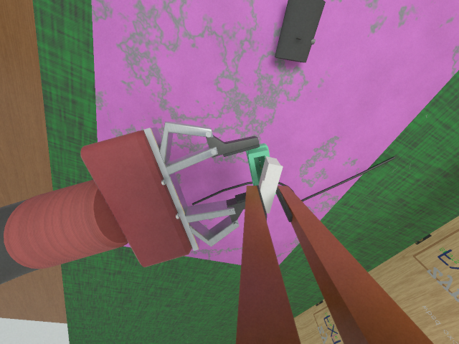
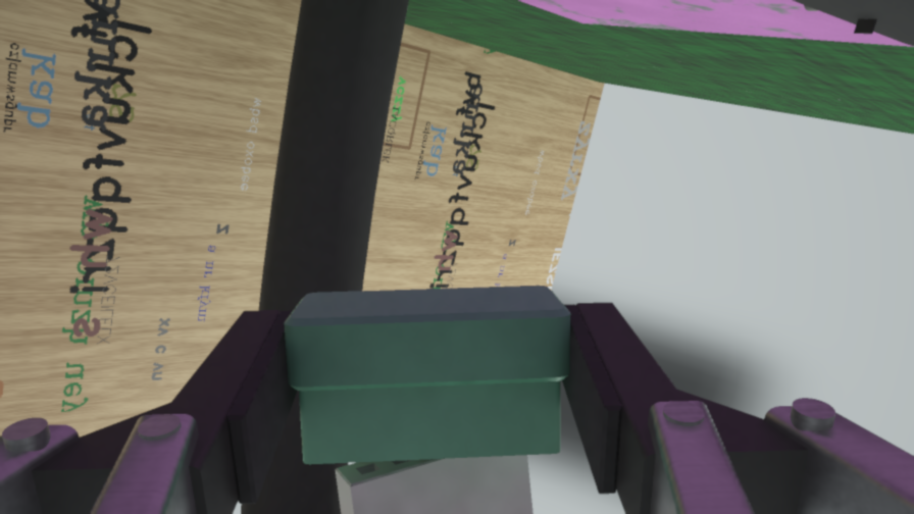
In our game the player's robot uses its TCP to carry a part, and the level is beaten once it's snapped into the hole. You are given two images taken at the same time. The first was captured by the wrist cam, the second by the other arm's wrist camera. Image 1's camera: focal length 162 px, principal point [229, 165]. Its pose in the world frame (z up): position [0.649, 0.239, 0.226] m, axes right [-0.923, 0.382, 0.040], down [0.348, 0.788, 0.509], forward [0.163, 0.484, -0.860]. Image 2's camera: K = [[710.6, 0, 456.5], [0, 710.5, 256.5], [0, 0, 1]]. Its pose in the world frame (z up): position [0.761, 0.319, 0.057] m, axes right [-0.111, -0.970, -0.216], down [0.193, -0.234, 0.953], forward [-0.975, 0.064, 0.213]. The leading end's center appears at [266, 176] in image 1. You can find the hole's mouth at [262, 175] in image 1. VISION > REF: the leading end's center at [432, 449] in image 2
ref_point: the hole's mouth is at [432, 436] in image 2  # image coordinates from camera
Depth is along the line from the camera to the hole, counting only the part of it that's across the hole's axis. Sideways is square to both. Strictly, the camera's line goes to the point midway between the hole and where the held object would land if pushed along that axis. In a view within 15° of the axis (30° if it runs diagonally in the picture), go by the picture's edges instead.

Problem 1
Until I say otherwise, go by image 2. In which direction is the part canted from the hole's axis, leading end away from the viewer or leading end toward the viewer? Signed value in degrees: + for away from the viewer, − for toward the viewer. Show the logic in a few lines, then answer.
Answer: Leading end at [432, 449]
10 mm back along its center line: [438, 503]
If it were straight, that would be at [434, 502]
The difference has a component of 1.6 px toward the viewer
At about 2.88 px/mm, that's 1.6 / 2.88 = 0.6 mm
Its rear end leans asin(0.6 / 10) = 3° that way, so its leading end points away from the viewer
Final answer: 3

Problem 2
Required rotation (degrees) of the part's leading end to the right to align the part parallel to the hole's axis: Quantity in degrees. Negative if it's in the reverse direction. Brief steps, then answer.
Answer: Leading end at [432, 449]
10 mm back along its center line: [438, 503]
If it were straight, that would be at [434, 502]
The difference has a component of 4.6 px to the right
At about 5.63 px/mm, that's 4.6 / 5.63 = 0.8 mm
Its rear end leans asin(0.8 / 10) = 5° that way, so its leading end points to the left
Final answer: 5

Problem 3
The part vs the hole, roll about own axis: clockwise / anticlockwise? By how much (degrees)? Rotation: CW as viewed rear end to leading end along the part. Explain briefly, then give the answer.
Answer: Across its leading end, its midline runs from [342, 476] to [513, 426]
Matched to the hole, that would run from [338, 461] to [525, 438]
So it's rolled about 24° clockwise
Final answer: Clockwise, 24°

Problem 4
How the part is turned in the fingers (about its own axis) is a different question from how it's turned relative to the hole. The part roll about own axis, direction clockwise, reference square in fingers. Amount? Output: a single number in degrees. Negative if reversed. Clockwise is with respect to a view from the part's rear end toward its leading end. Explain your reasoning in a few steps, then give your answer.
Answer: Across its leading end, its midline runs from [342, 476] to [513, 426]
Square in the fingers, that would run from [338, 469] to [520, 431]
So it's rolled about 11° clockwise
Final answer: 11

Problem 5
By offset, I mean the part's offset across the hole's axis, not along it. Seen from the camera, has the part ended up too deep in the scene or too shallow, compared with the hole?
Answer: Too deep
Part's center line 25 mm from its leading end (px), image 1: [268, 187]
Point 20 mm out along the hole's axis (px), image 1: [265, 185]
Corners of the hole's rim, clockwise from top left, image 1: [253, 157], [264, 155], [271, 191], [260, 193]
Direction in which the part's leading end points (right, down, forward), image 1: [0.15, -0.24, 0.96]
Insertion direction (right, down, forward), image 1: [0.07, -0.31, 0.95]
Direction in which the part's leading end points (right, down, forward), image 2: [-0.11, -0.99, -0.12]
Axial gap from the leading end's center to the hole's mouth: 3.5 mm
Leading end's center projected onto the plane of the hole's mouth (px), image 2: [431, 431]
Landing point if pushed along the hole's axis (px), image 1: [265, 174]

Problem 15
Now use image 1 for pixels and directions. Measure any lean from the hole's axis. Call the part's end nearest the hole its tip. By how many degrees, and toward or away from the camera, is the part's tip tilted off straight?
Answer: 5 degrees, away from the camera.

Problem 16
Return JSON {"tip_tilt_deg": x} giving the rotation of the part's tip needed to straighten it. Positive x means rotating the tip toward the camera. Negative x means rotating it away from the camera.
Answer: {"tip_tilt_deg": 5}
